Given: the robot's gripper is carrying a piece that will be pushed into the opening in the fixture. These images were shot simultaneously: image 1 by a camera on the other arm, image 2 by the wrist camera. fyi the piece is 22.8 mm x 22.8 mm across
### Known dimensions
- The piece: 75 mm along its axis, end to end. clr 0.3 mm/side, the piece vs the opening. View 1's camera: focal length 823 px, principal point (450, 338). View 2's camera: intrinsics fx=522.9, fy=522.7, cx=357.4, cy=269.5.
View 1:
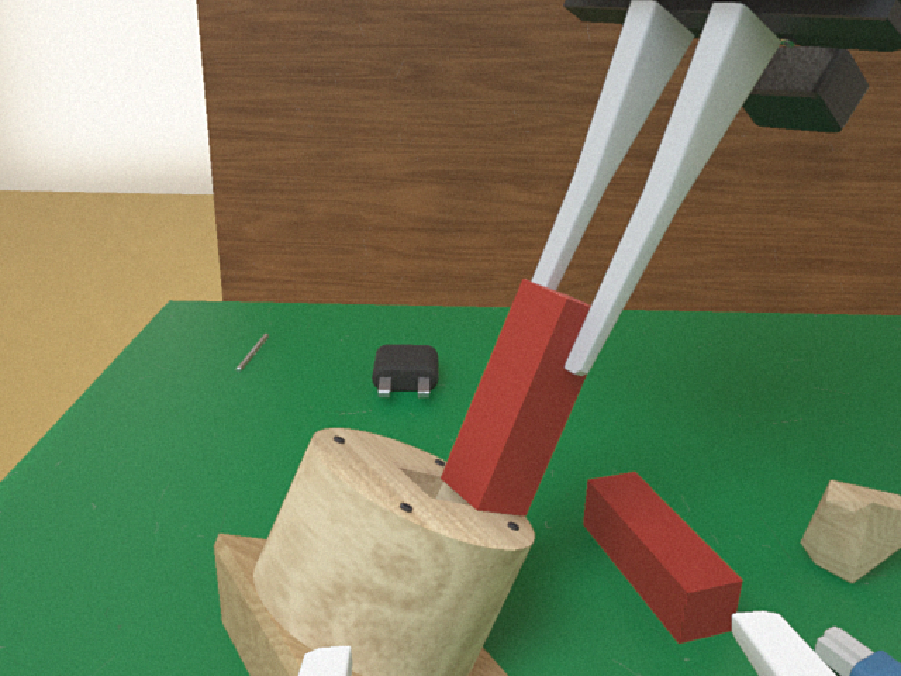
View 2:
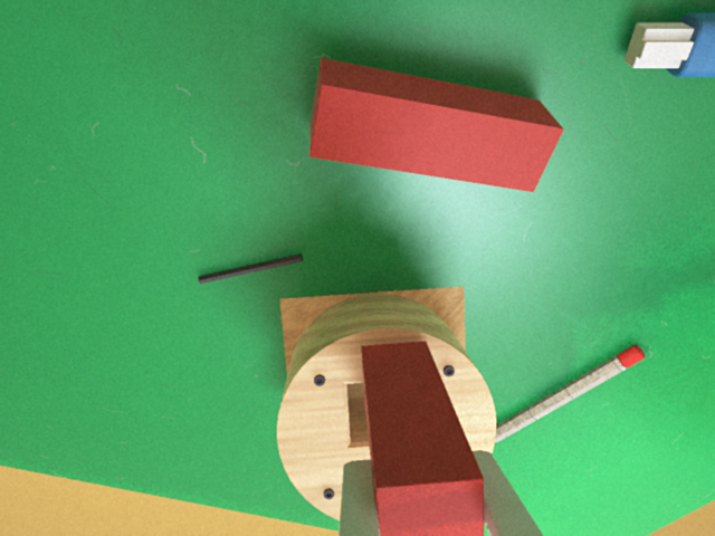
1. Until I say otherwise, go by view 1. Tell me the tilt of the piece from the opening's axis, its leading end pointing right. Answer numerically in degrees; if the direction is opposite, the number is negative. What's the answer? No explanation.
2.2
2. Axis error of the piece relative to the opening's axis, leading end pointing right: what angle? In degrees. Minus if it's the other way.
2.2
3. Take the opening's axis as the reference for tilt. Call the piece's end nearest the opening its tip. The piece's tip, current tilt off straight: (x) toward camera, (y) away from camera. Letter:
y
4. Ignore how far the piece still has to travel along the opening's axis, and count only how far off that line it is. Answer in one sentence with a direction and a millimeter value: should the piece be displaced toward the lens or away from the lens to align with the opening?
It should be displaced 6.4 mm toward the lens.
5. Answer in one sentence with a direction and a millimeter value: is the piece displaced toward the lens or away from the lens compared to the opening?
It is displaced 6.4 mm away from the lens.
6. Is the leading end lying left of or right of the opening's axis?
right
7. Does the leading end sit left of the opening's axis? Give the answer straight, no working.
no
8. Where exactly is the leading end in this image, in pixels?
(482, 497)
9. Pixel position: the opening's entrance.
(439, 484)
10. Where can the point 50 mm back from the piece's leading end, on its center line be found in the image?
(538, 366)
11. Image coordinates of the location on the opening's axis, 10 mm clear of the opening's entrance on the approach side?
(451, 458)
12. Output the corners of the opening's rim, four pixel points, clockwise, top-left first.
(396, 463), (446, 474), (483, 506), (431, 496)
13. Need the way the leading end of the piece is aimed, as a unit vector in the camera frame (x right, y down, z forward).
[-0.37, 0.92, 0.13]
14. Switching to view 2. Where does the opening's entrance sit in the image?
(380, 413)
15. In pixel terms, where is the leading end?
(395, 372)
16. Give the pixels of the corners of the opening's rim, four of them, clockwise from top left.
(346, 385), (411, 380), (414, 439), (350, 444)
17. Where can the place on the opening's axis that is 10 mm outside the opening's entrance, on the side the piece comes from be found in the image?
(383, 426)
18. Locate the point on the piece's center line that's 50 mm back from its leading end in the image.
(415, 457)
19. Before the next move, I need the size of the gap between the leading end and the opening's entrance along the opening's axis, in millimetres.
0.8 mm
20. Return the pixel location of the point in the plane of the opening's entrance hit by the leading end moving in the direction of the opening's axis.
(394, 372)
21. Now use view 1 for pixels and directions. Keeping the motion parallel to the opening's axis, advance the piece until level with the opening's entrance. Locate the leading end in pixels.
(481, 499)
